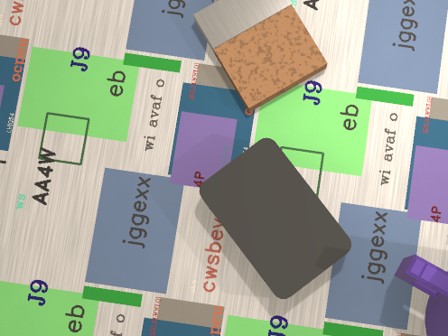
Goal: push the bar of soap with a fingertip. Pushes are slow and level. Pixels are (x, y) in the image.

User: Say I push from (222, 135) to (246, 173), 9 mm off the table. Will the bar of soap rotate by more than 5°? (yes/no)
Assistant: no
